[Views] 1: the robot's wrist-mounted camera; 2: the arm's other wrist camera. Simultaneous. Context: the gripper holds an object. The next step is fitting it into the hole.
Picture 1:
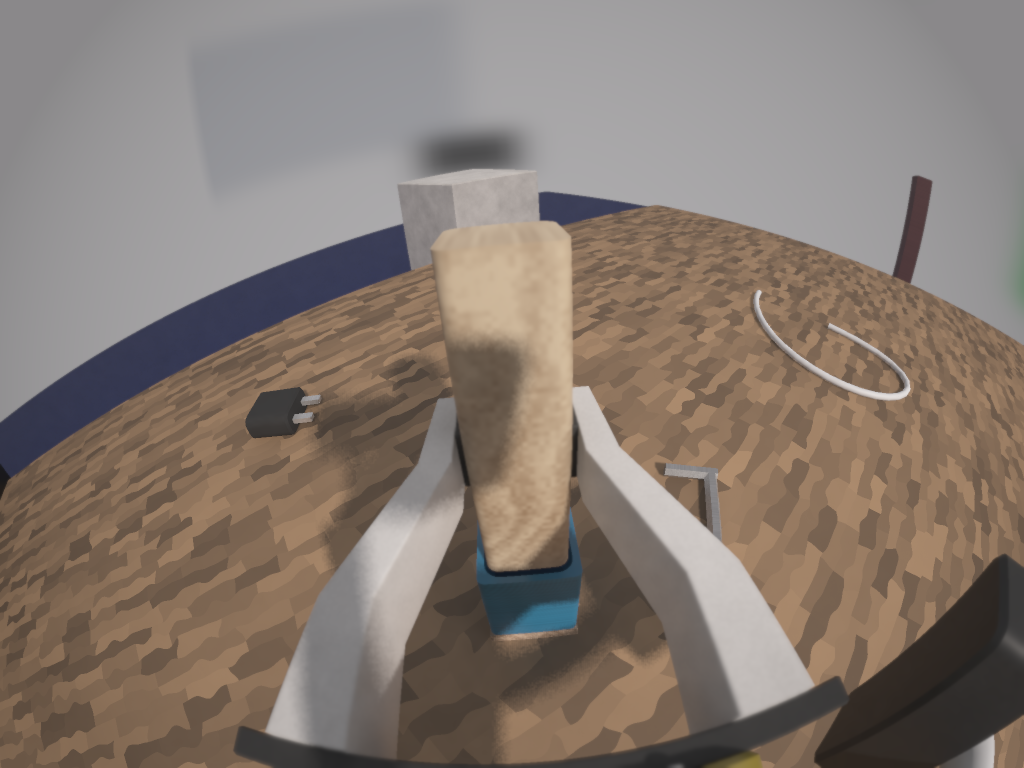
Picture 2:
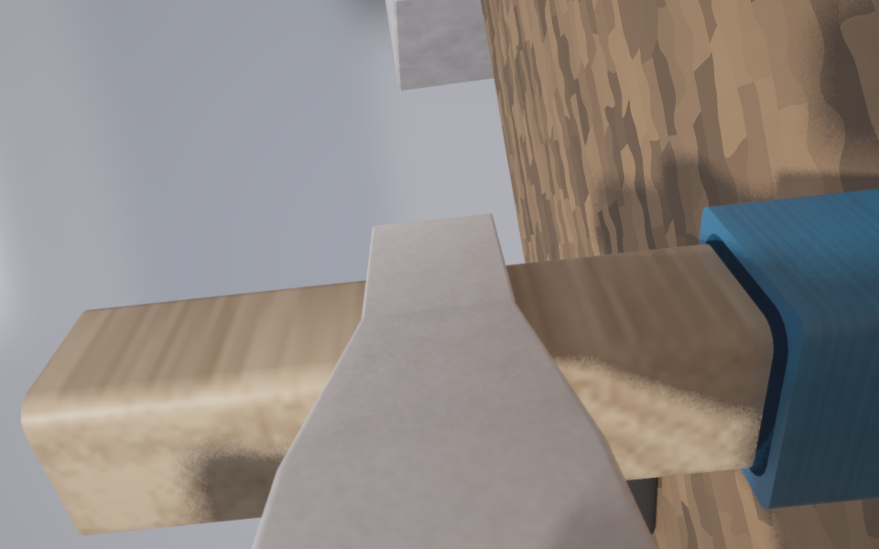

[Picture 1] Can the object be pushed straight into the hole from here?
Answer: Yes. It's lined up and straight, so slide it straight in.
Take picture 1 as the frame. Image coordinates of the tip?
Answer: [525, 537]
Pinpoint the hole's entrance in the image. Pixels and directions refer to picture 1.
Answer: [526, 539]
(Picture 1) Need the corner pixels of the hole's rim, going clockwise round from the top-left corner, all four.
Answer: [484, 511], [563, 504], [574, 570], [483, 578]
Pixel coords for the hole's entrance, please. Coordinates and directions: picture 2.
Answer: [733, 350]
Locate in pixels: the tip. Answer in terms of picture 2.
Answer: [725, 352]
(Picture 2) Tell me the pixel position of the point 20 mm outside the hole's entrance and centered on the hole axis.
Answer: [612, 363]
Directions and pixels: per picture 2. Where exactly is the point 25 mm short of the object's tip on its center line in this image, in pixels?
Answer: [574, 367]
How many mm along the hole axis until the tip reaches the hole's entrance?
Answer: 1 mm
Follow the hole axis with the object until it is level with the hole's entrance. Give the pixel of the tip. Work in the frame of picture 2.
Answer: [732, 351]
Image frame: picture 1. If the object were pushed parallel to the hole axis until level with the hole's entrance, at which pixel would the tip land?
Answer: [525, 539]
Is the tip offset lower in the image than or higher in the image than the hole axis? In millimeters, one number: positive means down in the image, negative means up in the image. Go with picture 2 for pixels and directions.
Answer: 0
